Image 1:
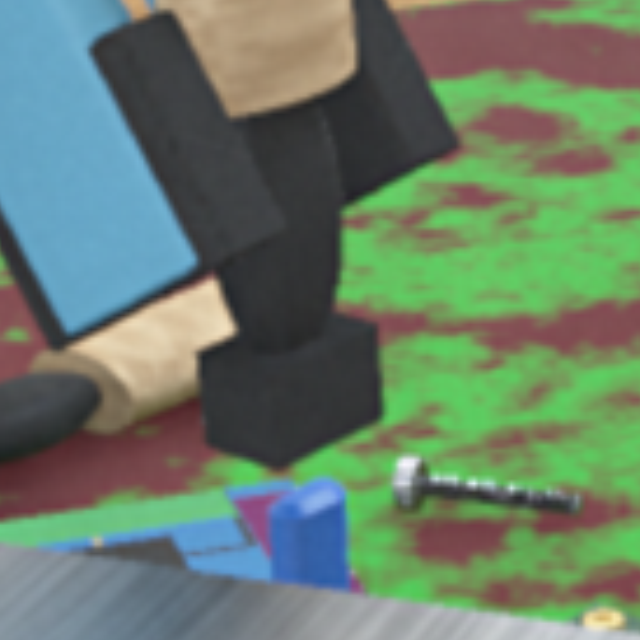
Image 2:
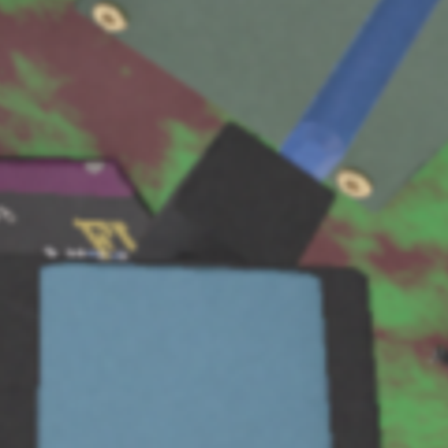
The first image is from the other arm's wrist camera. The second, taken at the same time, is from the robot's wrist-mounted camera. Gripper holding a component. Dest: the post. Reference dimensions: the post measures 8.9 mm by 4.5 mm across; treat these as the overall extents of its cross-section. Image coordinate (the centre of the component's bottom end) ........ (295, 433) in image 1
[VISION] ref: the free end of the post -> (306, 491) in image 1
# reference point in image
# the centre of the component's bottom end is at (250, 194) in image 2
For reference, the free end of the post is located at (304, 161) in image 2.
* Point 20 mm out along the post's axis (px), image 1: (297, 294)
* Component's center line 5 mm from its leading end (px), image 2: (222, 239)
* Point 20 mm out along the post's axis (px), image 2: (187, 343)
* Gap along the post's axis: 8 mm
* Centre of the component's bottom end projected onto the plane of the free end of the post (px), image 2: (295, 126)
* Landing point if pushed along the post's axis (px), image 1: (299, 509)
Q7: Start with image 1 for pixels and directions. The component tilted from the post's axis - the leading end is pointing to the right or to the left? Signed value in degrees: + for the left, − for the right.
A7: -2
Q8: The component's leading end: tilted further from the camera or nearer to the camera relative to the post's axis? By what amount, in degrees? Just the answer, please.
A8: Further, 1 degree
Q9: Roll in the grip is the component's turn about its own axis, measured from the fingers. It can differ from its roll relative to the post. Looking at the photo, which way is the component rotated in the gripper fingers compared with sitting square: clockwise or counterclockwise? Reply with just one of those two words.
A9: clockwise
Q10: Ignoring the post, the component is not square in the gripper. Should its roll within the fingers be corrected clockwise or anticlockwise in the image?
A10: Anticlockwise
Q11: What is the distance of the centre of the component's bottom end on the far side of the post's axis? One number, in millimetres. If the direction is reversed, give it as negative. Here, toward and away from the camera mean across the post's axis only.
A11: -4
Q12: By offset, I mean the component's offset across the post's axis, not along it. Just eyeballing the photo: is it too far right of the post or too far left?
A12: It's too far left.
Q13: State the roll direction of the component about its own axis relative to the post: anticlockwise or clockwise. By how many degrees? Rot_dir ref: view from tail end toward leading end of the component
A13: Clockwise, 2 degrees
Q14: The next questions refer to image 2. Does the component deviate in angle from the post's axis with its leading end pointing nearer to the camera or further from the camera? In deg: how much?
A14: Further, 2 degrees
